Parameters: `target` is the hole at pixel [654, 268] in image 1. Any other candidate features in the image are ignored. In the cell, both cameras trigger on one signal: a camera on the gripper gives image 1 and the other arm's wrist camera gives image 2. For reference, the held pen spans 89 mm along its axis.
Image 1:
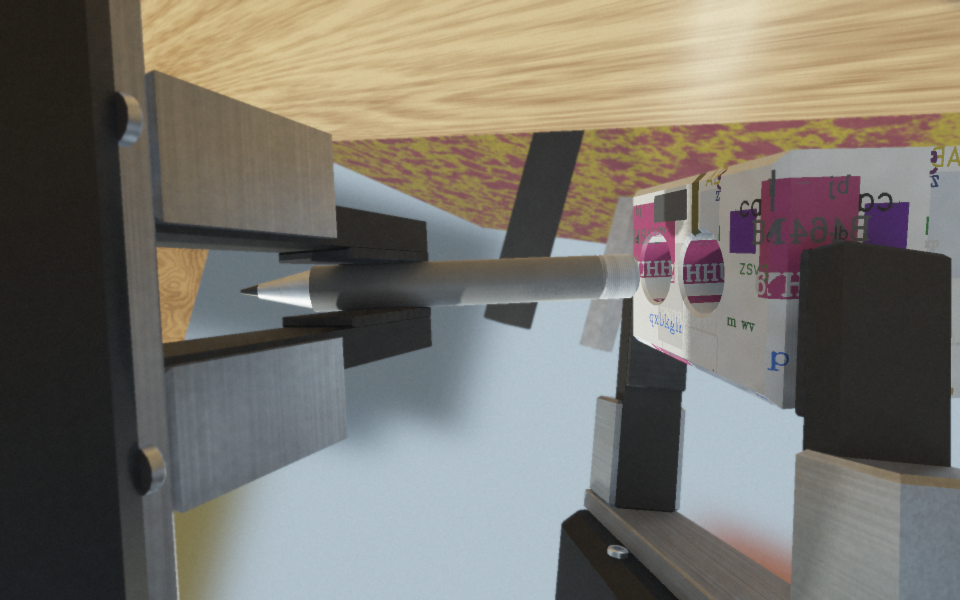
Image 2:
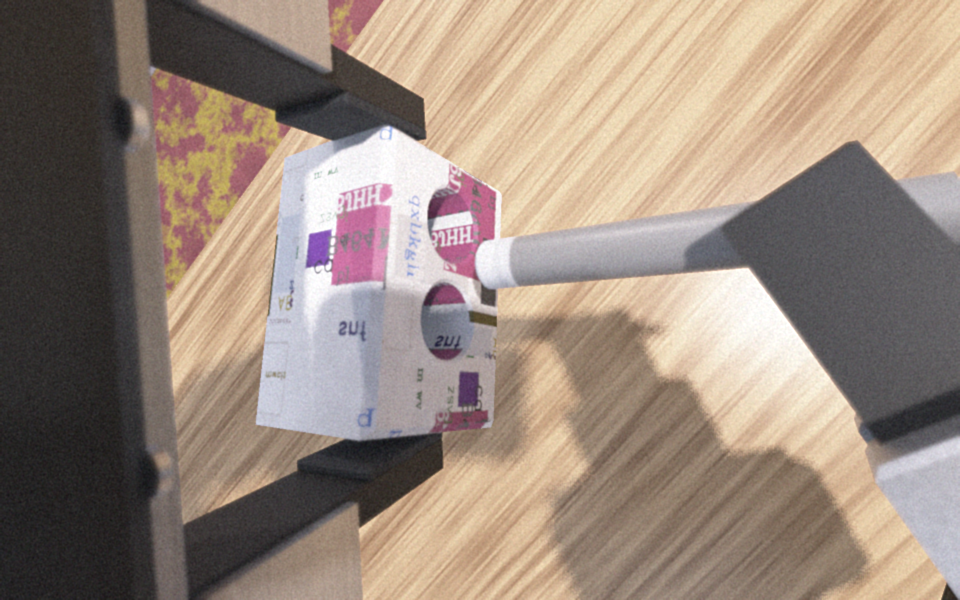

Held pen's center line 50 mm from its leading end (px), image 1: x=418, y=284
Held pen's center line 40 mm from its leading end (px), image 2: x=684, y=242

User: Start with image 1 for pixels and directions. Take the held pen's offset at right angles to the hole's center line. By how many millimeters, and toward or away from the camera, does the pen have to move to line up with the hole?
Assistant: 10 mm away from the camera.

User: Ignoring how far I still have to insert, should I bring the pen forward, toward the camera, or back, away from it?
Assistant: I should bring it back.
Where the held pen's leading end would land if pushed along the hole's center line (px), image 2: x=449, y=269
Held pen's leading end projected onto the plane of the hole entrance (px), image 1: x=673, y=274
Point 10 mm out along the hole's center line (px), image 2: x=490, y=219
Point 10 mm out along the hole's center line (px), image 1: x=616, y=270
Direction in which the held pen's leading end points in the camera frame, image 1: [1.00, -0.04, 0.08]
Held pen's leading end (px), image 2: x=486, y=265
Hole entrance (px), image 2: x=454, y=225

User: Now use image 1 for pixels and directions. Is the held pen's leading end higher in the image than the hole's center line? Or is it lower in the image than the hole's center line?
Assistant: Lower
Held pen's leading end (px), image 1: x=632, y=275

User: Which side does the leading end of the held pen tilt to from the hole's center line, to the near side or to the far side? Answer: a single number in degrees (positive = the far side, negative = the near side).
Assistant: 0

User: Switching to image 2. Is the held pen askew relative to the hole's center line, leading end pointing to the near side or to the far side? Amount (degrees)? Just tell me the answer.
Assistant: 0 degrees
